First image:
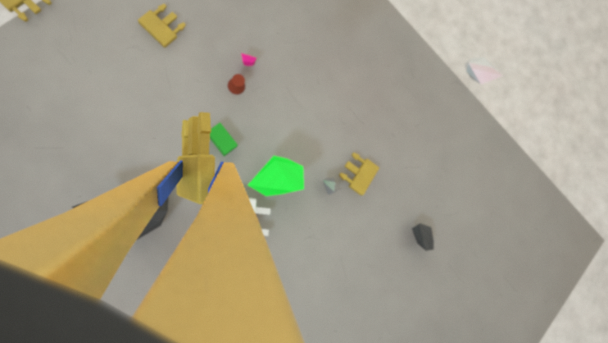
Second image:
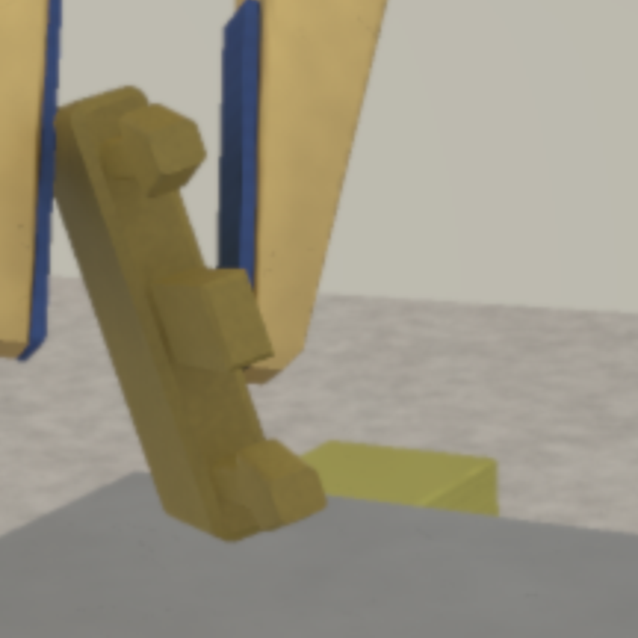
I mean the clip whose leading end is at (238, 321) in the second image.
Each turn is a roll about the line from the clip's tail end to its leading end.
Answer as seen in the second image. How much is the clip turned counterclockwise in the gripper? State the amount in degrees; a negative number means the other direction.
+26
